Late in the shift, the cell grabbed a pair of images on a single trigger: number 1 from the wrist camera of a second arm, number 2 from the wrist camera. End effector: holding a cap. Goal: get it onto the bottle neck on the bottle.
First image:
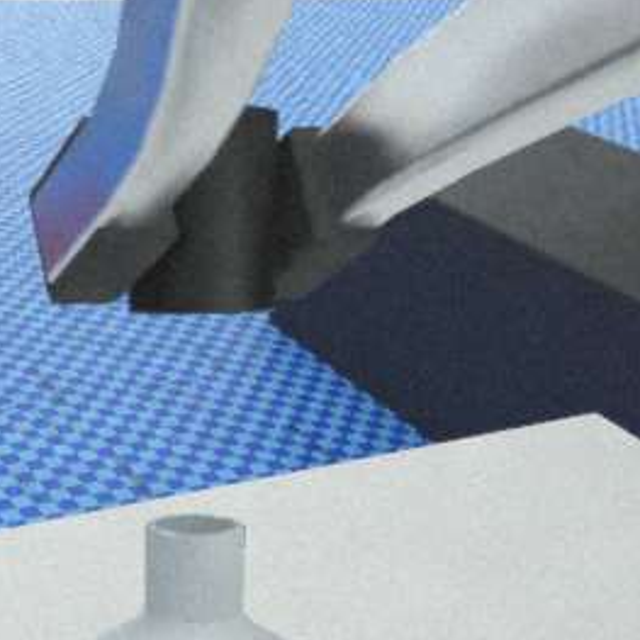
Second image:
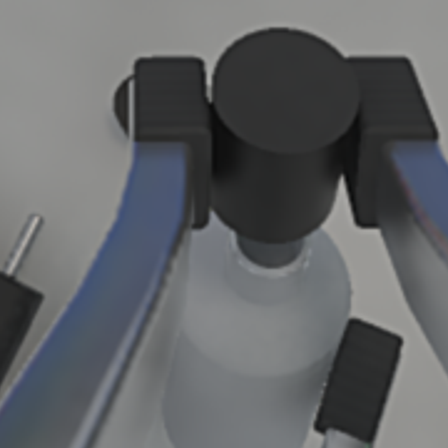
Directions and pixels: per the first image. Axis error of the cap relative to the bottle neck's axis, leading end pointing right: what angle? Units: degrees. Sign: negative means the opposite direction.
+1
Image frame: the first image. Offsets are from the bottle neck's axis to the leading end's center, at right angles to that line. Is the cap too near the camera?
Yes
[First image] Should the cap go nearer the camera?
No
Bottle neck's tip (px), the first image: [195, 524]
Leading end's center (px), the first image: [201, 312]
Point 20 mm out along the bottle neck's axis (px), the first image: [198, 355]
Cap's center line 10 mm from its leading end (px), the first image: [201, 219]
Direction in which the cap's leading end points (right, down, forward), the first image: [0.02, 0.98, 0.17]
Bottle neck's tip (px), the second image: [270, 235]
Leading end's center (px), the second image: [270, 182]
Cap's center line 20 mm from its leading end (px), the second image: [284, 92]
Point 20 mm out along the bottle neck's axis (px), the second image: [283, 167]
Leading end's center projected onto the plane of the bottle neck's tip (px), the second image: [254, 268]
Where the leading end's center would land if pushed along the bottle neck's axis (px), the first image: [196, 534]
